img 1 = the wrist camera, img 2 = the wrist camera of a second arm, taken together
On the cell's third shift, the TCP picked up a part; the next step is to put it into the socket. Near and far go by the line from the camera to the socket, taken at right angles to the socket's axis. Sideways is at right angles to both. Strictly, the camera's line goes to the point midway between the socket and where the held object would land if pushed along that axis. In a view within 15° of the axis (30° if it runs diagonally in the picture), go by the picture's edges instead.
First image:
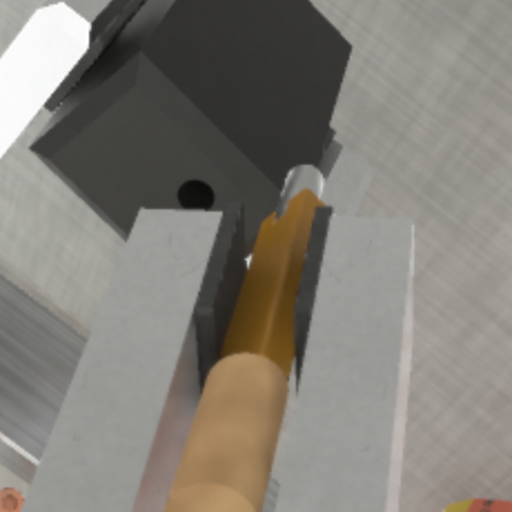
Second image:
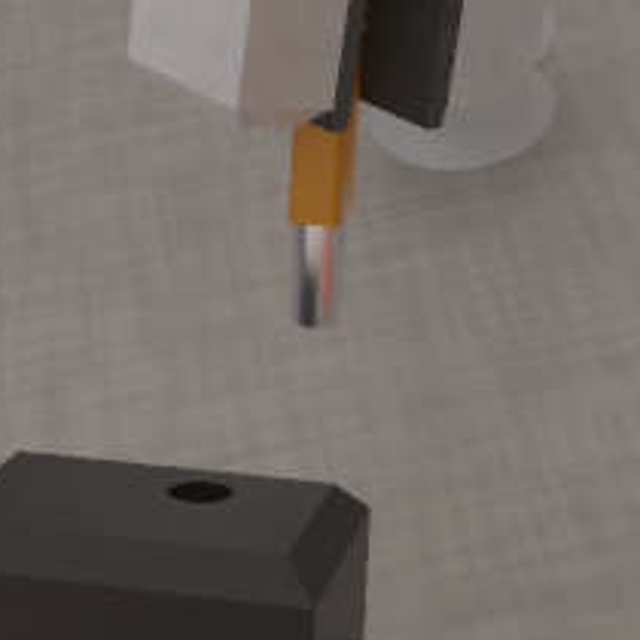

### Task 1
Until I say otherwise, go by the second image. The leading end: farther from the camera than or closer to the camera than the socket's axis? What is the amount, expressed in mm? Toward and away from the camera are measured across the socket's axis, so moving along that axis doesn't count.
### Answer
farther, 15 mm

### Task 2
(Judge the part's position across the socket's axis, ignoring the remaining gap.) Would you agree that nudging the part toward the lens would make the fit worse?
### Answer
No

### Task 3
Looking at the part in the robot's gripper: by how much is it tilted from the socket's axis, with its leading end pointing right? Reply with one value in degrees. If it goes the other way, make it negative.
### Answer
-0.9
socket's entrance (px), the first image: (196, 196)
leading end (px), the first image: (306, 178)
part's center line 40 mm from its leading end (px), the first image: (239, 419)
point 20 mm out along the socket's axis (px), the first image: (152, 292)
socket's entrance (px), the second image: (200, 492)
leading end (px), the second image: (313, 322)
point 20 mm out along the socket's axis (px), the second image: (211, 209)
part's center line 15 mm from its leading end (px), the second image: (325, 131)
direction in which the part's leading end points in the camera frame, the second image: [-0.07, 0.99, 0.15]
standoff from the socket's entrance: 9 mm
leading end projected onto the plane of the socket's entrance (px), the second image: (308, 432)
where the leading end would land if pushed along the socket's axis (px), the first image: (317, 141)

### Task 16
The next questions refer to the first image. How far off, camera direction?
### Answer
13 mm too close to the camera.

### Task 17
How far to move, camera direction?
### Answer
13 mm away from the camera.
